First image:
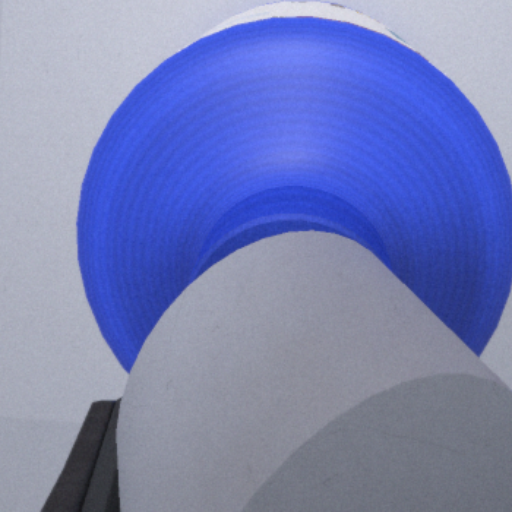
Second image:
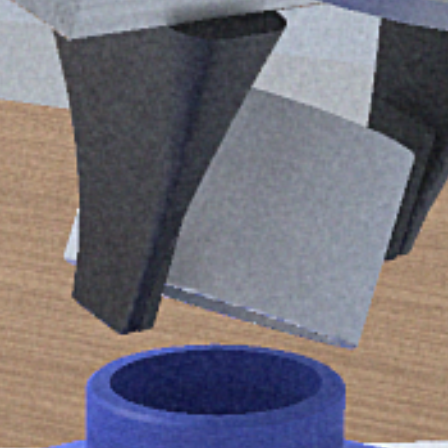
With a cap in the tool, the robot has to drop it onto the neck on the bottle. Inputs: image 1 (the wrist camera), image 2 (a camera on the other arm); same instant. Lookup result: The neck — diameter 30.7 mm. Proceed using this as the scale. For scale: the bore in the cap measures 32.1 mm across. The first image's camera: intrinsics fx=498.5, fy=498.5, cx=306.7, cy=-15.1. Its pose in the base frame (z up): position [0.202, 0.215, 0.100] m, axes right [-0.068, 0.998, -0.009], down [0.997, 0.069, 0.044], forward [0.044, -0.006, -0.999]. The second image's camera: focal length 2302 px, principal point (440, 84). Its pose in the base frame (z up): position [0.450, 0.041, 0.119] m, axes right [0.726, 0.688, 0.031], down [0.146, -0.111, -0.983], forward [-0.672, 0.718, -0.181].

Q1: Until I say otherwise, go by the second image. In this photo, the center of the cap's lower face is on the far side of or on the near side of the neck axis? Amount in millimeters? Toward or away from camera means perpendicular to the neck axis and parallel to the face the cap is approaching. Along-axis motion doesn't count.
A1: 0.8 mm to the near side

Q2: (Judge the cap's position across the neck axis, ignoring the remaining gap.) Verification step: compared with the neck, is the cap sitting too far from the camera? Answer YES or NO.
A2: NO

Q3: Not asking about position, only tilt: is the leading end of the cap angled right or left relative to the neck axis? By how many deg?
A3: 17° left

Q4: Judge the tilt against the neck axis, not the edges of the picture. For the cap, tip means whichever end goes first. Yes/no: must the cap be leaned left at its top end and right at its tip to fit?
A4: yes

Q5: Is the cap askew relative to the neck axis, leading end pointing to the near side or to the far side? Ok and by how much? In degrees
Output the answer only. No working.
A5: 18° to the near side
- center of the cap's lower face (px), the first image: (278, 382)
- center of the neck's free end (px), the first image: (291, 324)
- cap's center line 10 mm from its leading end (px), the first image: (314, 458)
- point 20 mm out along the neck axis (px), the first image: (283, 473)
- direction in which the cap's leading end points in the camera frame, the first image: [-0.41, -0.03, 0.91]
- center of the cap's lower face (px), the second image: (210, 304)
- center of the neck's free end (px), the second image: (216, 380)
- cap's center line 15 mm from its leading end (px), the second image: (248, 182)
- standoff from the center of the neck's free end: 9.5 mm
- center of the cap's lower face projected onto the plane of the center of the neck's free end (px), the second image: (209, 382)
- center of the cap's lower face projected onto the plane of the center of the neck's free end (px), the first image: (283, 324)

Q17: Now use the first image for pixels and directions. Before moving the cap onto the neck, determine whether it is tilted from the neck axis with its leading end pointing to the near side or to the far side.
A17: far side

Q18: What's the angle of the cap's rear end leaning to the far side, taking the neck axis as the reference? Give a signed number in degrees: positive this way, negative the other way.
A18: -2

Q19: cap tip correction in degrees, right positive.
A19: 25
